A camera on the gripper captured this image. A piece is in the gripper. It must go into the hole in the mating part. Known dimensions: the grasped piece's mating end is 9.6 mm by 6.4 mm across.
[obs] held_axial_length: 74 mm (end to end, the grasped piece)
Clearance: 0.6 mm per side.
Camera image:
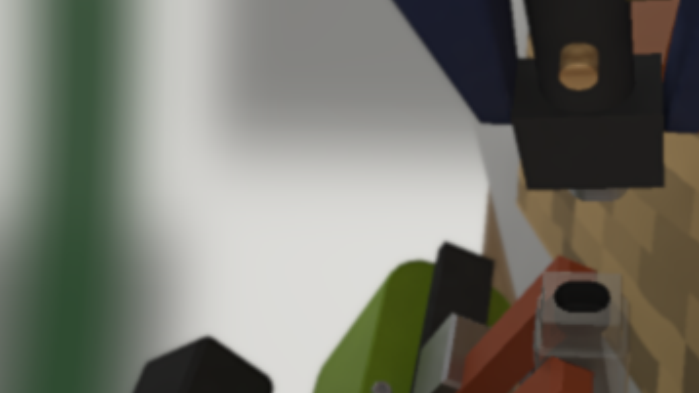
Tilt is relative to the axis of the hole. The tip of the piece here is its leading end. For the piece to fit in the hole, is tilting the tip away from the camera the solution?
No
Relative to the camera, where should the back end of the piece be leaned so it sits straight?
Away from the camera
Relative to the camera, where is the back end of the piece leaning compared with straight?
Toward the camera
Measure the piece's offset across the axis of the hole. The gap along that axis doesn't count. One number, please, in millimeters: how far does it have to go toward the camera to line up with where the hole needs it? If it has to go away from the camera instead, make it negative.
-6 mm
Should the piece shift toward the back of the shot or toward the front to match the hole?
Toward the back
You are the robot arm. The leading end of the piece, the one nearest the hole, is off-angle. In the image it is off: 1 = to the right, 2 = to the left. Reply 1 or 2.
1
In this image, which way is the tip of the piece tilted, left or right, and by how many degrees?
Right, 4 degrees
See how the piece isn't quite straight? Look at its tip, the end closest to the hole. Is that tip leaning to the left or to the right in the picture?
Right
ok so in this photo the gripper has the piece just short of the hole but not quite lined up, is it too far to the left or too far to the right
too far to the right
